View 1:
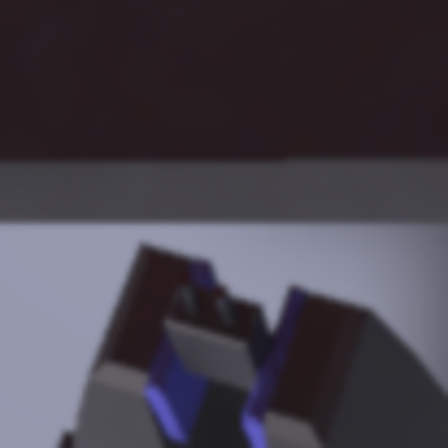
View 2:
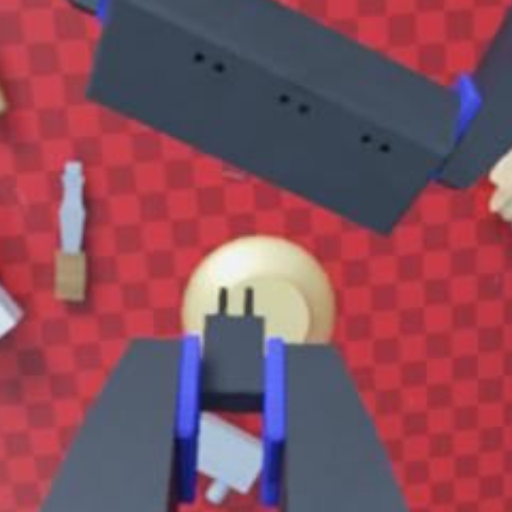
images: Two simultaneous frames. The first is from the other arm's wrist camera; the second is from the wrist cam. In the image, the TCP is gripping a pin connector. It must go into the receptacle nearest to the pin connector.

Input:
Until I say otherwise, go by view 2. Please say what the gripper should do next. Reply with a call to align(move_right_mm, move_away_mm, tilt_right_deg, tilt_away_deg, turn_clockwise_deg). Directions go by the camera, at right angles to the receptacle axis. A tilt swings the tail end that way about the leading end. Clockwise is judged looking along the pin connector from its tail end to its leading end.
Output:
align(0.0, 0.1, -10, 8, 20)

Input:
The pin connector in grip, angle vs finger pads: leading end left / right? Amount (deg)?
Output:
0.0°
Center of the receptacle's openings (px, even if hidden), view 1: (210, 155)
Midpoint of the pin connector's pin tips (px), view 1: (202, 285)
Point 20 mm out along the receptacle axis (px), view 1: (206, 227)
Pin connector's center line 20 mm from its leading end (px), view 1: (231, 360)
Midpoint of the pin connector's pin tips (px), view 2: (236, 289)
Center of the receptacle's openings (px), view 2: (294, 104)
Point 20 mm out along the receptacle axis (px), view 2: (268, 187)
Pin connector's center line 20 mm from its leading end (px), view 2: (232, 400)
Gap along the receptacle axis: 41 mm
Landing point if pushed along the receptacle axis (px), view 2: (294, 104)
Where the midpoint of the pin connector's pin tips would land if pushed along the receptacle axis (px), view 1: (210, 157)

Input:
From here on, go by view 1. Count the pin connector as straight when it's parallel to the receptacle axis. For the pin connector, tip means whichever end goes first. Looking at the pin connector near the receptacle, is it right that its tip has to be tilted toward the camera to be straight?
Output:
Yes

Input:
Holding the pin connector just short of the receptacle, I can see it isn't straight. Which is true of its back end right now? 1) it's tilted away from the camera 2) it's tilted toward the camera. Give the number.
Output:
2

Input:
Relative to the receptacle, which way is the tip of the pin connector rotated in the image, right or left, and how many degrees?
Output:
Left, 9.5 degrees

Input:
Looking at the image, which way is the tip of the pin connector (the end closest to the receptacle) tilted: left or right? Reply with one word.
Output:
left
